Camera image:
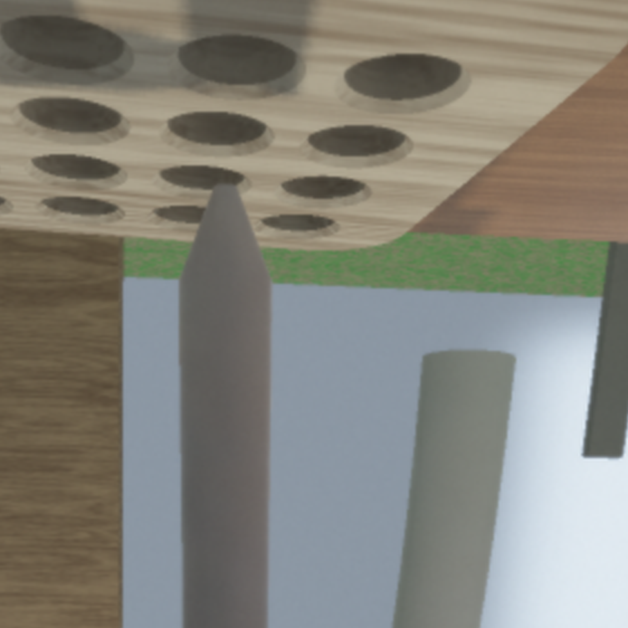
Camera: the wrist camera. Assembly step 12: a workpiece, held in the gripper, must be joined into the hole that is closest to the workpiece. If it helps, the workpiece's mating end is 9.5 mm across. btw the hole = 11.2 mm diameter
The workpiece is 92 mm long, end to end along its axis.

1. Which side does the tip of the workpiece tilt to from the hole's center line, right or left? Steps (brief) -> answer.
Tip at (225, 187)
30 mm back along its center line: (225, 502)
If it were straight, that would be at (216, 502)
The difference has a component of 9.3 px right
At about 9.38 px/mm, that's 9.3 / 9.38 = 1.0 mm
Its rear end leans asin(1.0 / 30) = 2° that way, so its tip points left
Answer: Left
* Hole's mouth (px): (236, 70)
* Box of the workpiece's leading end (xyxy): [213, 183, 237, 191]
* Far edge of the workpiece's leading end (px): (225, 191)
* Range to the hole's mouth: 10.1 cm
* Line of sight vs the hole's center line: 68°
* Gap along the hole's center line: 10.1 mm
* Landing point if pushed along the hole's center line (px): (228, 69)
